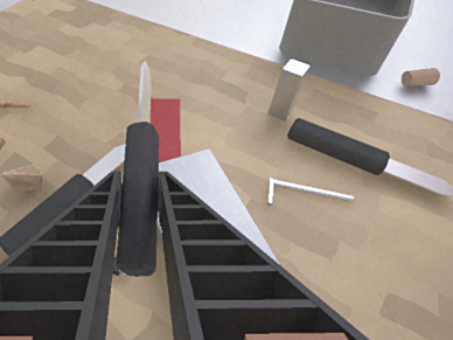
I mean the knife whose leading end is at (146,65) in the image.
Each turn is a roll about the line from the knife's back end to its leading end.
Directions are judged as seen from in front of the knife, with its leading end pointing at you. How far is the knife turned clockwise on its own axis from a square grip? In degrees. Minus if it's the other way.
18.4
